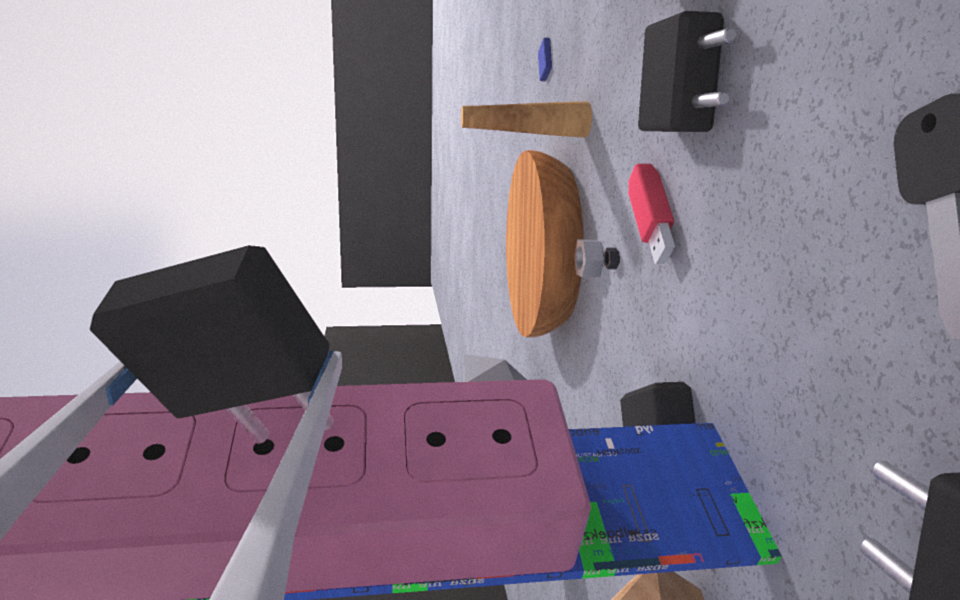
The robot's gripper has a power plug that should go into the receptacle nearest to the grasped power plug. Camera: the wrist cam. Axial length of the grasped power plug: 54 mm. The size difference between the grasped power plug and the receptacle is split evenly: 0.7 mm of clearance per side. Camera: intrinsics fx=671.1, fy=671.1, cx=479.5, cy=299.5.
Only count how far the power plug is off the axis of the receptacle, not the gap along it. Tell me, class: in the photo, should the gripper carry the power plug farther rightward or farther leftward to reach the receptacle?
It should carry it farther rightward.
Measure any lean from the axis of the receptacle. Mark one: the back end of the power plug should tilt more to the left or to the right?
right
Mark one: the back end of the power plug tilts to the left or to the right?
left
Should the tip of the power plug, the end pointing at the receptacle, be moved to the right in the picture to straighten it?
No
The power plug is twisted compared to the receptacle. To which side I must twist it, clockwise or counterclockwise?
Counterclockwise
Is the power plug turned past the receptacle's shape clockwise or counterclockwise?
clockwise
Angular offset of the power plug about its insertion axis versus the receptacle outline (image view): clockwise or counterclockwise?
clockwise
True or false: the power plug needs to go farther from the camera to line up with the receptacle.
True
